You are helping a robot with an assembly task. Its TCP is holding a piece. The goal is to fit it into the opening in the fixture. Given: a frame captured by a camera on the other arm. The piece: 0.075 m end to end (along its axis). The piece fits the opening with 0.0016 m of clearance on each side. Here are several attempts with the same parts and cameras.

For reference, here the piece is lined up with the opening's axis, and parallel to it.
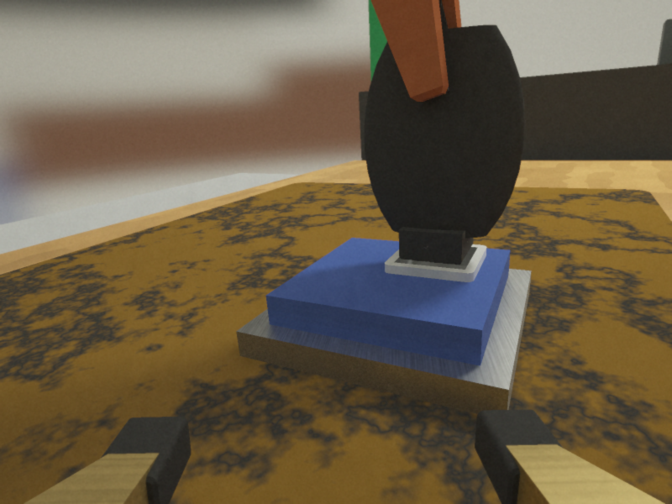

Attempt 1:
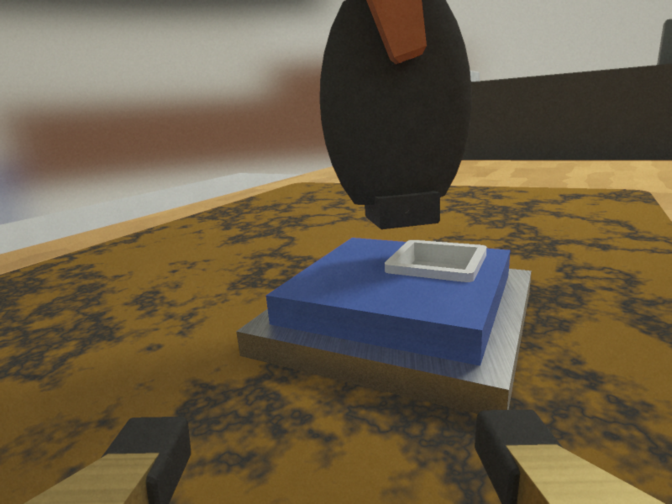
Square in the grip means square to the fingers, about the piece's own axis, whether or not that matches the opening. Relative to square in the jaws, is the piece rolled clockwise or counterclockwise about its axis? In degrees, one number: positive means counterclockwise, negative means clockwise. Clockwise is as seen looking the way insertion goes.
+7
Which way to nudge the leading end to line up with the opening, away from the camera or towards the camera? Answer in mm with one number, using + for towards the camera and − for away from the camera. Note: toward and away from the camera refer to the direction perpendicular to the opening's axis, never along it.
+2.9
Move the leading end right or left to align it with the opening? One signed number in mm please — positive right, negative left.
+13.5
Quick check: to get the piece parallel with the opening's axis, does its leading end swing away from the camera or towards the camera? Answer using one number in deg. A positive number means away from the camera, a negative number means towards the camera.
+2

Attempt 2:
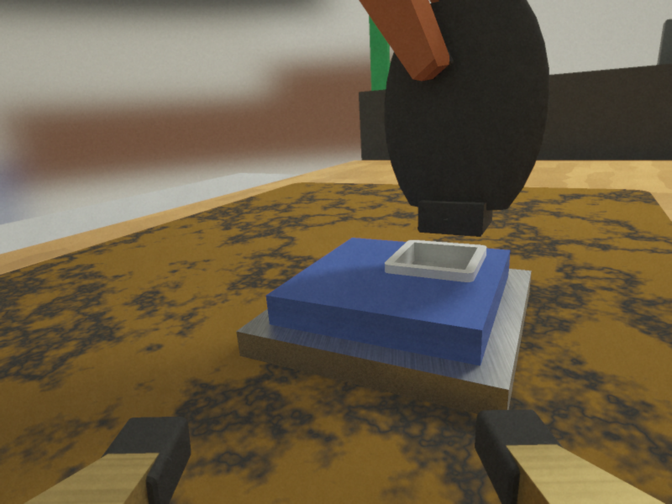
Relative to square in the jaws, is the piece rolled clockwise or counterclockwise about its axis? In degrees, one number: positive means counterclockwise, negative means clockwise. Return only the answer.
+23
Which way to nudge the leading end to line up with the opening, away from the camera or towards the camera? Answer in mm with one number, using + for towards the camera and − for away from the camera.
+2.1
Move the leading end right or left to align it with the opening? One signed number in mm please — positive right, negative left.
-6.6
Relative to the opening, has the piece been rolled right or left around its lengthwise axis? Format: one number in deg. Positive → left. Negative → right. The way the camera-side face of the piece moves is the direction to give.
0
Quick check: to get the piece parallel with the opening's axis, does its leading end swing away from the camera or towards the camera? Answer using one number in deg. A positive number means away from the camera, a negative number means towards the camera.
+2

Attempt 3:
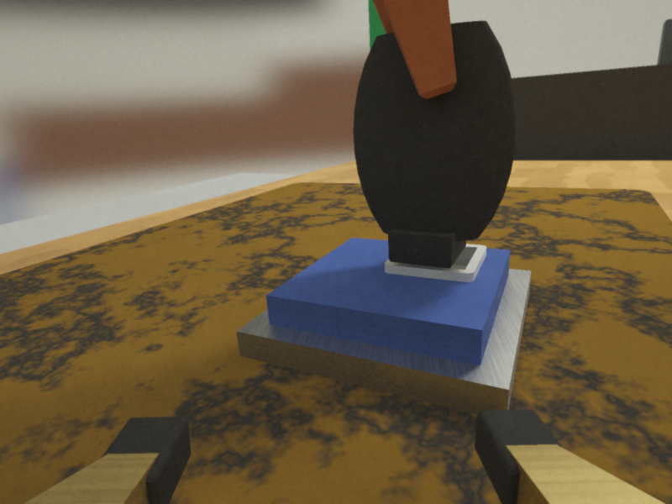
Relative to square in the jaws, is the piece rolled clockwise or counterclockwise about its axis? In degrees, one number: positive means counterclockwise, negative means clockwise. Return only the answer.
-22
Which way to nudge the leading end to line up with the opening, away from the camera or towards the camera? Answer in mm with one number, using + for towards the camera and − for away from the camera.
-4.5
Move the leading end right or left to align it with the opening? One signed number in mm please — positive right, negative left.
+3.2
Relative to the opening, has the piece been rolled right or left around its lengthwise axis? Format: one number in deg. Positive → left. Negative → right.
+1
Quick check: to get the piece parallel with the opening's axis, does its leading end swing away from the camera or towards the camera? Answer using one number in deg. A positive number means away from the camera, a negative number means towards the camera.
-1

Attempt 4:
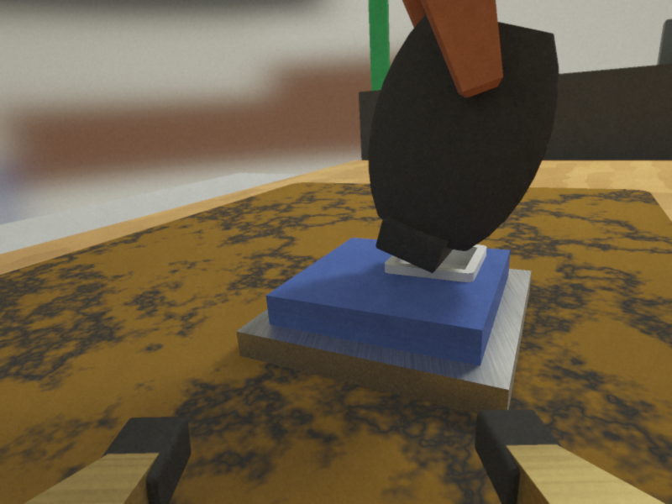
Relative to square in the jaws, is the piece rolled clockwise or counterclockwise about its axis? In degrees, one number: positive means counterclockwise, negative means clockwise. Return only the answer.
-22
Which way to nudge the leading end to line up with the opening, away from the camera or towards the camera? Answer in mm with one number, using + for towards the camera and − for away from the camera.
-6.7
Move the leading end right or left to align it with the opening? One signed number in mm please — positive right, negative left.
+8.0
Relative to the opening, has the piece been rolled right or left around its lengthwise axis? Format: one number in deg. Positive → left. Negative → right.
+4
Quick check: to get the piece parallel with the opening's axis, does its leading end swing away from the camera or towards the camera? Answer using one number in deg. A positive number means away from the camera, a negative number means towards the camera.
-10
